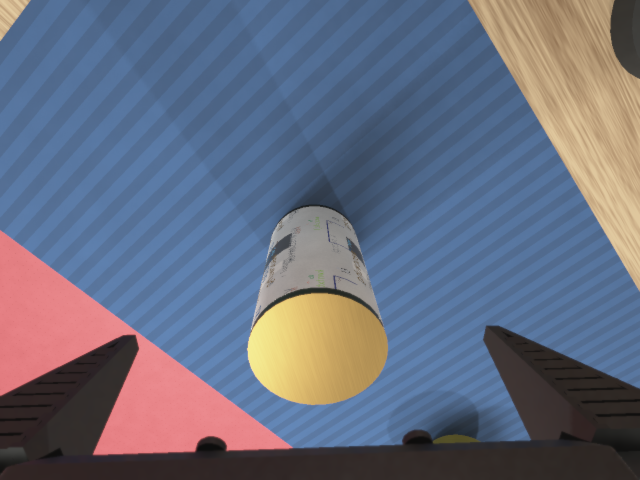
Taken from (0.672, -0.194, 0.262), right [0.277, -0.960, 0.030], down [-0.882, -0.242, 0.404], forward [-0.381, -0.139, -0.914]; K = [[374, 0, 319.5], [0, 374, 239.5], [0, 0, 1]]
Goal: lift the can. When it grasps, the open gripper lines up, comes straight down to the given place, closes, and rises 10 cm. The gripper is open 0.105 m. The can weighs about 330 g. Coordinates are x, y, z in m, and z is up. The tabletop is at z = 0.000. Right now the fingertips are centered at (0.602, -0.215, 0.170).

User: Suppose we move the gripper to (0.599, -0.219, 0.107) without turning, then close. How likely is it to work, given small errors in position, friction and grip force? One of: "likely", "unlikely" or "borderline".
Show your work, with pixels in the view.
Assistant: Open fingertips: (202, 258) and (430, 253)
Their height above the table: 0.107 m
Way in: clear.
Between the pads: nothing. They close 0.008 m to the side of it.
Answer: unlikely

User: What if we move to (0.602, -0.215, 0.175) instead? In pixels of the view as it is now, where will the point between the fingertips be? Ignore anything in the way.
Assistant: (312, 349)

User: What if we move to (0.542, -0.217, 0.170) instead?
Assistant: (275, 467)

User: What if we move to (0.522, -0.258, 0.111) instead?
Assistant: (349, 398)

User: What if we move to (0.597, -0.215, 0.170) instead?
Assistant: (308, 350)

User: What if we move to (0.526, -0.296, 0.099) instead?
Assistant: (411, 389)

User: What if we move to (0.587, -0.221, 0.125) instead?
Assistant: (317, 300)

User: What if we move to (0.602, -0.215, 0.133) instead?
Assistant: (311, 277)

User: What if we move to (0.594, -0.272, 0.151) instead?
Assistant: (451, 353)
